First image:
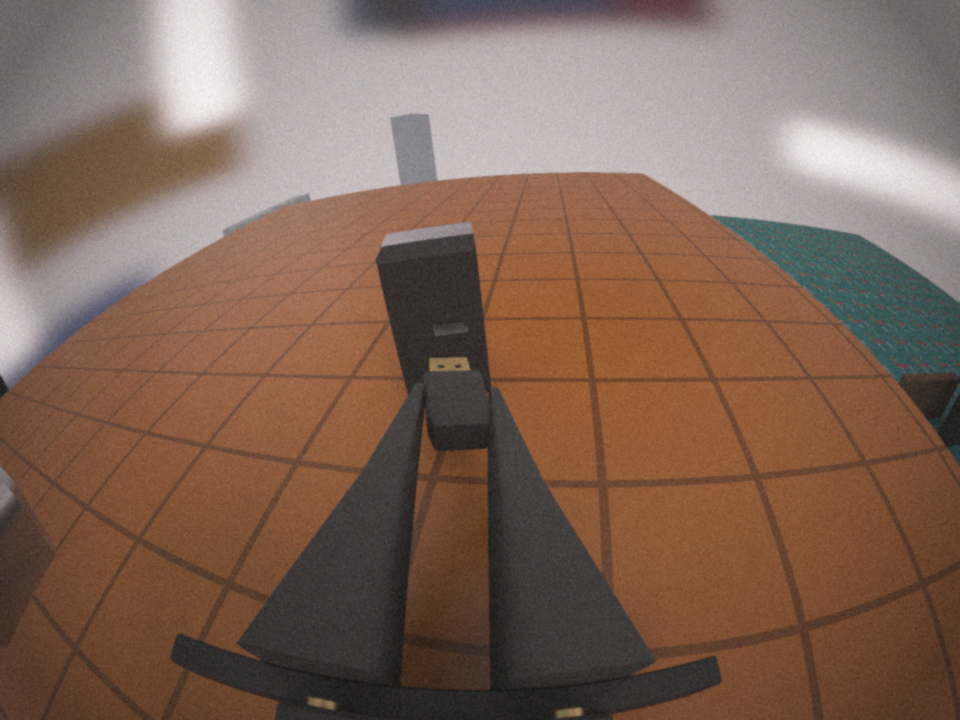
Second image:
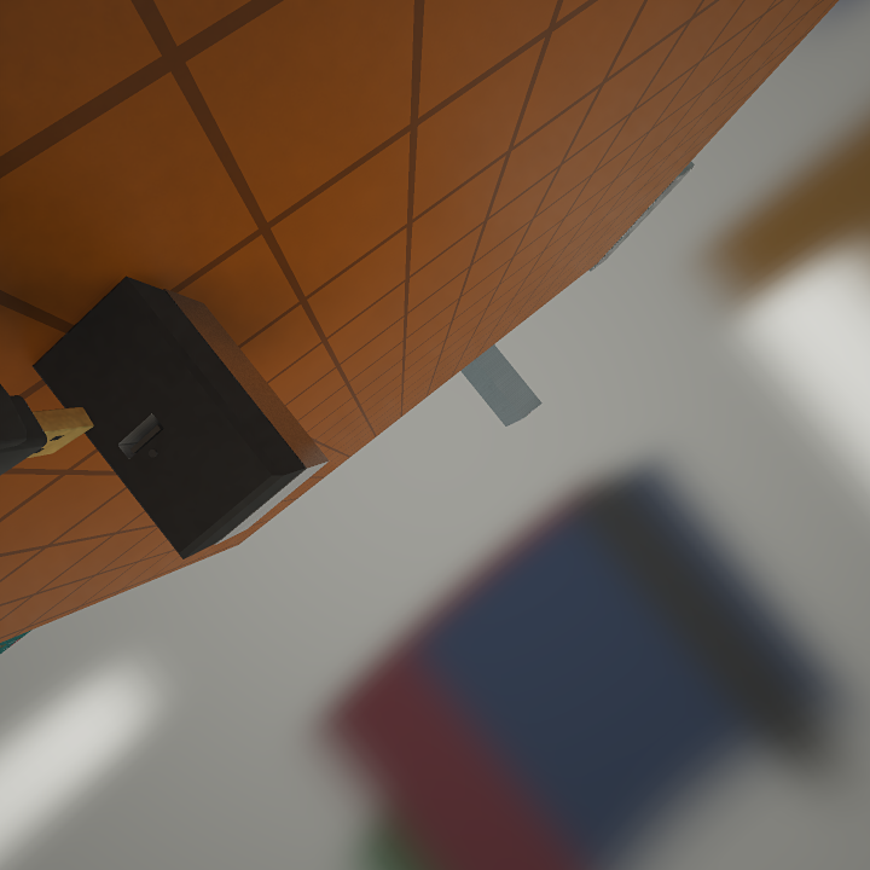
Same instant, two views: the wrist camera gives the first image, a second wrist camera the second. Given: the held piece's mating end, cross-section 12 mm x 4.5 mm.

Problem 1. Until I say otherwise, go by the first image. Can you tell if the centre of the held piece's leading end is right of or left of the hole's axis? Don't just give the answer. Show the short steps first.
Tip at (447, 363), hole at (450, 328)
Gap along the axis ≈ 20.0 mm
Pushed straight in, it lands at (447, 333)
Its miss has a component of 3.8 px left
Scale that way ≈ 2.76 px/mm
Offset = 3.8 / 2.76 = 1.4 mm
Final answer: Left
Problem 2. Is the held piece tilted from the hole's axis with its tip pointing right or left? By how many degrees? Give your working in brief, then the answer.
Tip at (447, 363)
30 mm back along its center line: (458, 421)
If it were straight, that would be at (450, 426)
The difference has a component of 9.2 px right
At about 3.86 px/mm, that's 9.2 / 3.86 = 2.4 mm
Its tail end leans asin(2.4 / 30) = 5° that way, so its tip points left
Final answer: Left, 5°
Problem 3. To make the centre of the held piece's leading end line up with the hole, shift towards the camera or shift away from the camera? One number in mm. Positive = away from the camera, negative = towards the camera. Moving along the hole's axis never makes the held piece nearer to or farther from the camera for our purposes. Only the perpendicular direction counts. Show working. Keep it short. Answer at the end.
The first image: tip at (447, 363), hole at (450, 328)
The second image: tip at (68, 430), hole at (140, 436)
Let g be the gap along the axis, d the offset away from the first image's camera, and s the offset to the right in the first image
s ≈ -1.4 mm
In the first image it looks 11.3 mm out along the axis: 0.47 g + 0.88 d + 0.01 s = 11.3
In the second image it looks -2.5 mm across the axis (down is positive): -0.88 d + 0.47 s = -2.5
Solving: g = 20.2 mm, d = 2.1 mm
Final answer: -2.1
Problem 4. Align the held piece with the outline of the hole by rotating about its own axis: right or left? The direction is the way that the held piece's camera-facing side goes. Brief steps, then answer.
Across its tip, its midline runs from (429, 363) to (466, 363)
Matched to the hole, that would run from (429, 366) to (466, 360)
So it's rolled about 10° right
Final answer: Left
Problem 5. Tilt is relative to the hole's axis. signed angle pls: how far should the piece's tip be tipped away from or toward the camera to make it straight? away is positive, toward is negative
-3°
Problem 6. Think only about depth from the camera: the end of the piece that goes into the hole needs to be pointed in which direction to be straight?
Toward the camera
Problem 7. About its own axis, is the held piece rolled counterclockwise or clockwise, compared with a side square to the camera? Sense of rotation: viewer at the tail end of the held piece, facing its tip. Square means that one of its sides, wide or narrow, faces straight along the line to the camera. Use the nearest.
Clockwise
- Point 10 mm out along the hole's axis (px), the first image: (451, 342)
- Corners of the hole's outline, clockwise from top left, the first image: (433, 324), (466, 320), (468, 331), (435, 336)
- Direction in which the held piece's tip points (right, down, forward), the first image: [-0.16, -0.50, 0.85]
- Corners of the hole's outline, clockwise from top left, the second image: (117, 444), (152, 413), (164, 428), (129, 459)
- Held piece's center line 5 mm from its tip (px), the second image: (44, 433)
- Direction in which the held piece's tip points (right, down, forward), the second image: [0.15, -0.14, 0.98]
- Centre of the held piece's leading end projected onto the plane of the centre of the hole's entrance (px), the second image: (140, 426)
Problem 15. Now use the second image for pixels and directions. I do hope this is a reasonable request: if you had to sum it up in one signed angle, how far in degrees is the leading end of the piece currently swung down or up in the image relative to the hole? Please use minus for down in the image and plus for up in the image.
+5°
